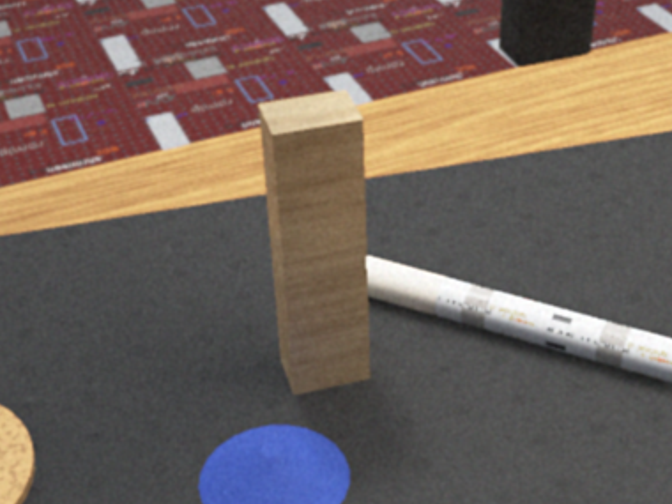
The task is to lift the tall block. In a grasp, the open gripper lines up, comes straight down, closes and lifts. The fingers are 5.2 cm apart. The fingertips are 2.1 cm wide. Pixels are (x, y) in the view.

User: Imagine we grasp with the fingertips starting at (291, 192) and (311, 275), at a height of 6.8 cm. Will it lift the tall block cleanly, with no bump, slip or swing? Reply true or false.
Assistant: true
